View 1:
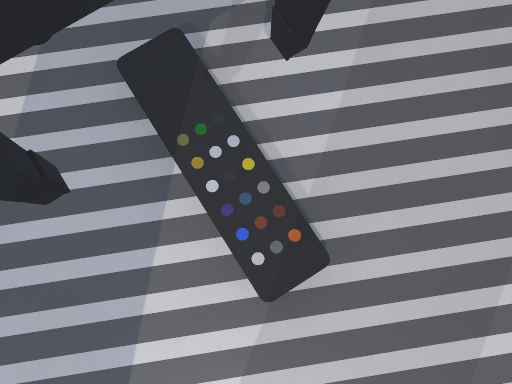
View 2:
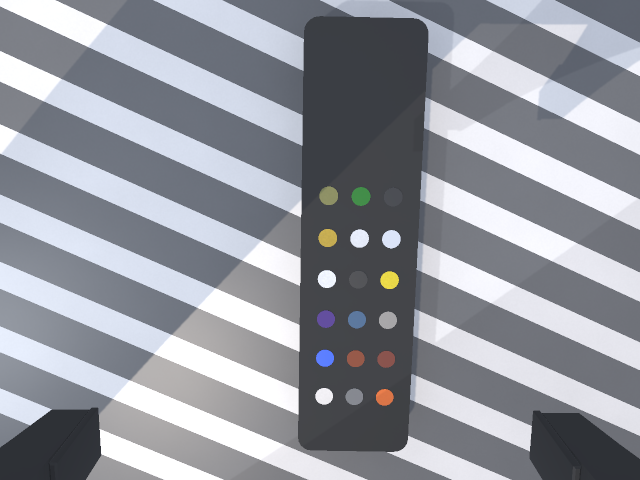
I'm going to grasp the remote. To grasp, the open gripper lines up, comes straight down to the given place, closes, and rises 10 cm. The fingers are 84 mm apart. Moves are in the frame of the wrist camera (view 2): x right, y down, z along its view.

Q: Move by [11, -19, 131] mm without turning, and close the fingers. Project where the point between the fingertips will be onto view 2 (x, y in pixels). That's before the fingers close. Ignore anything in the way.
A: [346, 285]

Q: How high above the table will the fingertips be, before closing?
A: 7 mm

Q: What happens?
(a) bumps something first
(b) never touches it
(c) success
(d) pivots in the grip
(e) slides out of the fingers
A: c
